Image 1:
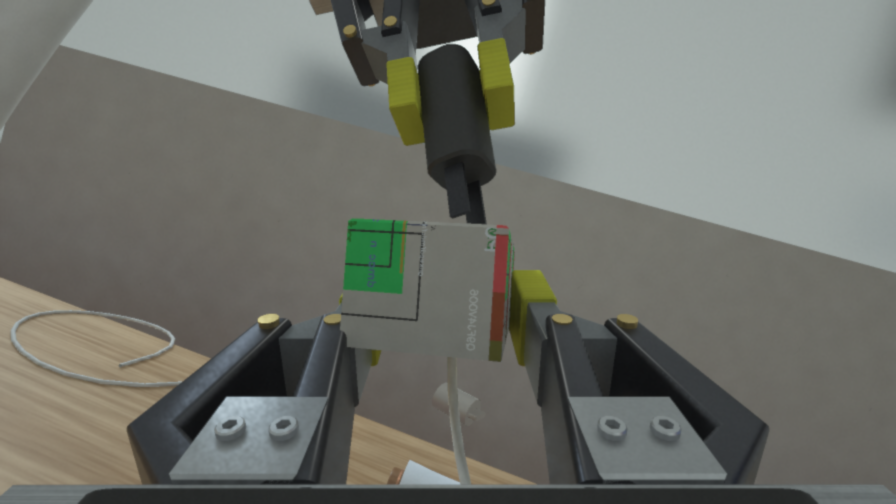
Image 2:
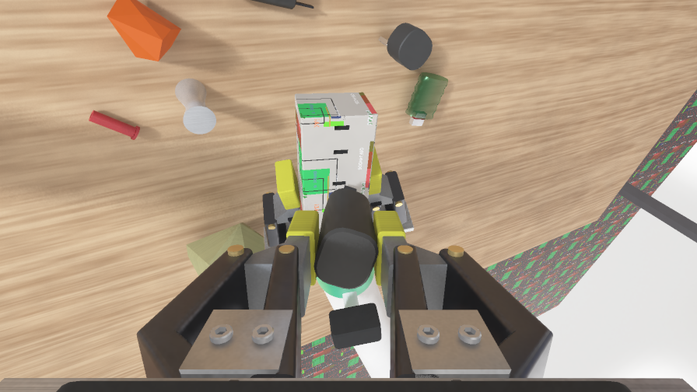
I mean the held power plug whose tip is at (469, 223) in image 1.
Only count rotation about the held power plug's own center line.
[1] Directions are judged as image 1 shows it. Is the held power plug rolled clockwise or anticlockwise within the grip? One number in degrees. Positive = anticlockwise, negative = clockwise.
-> +18.7

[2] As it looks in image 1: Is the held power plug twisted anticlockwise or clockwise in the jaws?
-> anticlockwise

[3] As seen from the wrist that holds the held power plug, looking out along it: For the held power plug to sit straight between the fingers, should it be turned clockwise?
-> no

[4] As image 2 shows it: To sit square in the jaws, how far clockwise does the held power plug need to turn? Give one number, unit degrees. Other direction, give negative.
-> -18.7
